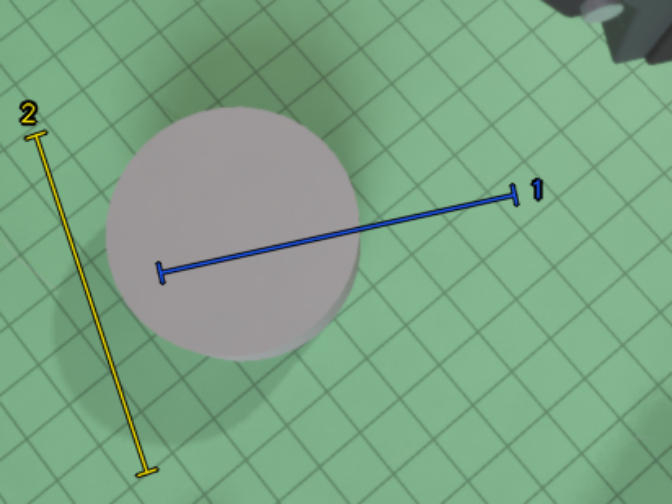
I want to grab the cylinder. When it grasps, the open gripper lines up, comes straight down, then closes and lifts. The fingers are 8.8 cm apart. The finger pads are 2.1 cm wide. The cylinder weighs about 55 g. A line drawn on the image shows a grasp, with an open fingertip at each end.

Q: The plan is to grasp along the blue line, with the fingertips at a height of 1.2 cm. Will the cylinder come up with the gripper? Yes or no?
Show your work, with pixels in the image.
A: Open fingertips: [160, 273] and [514, 194]
Way in: a finger hits the cylinder at [156, 315].
Answer: No
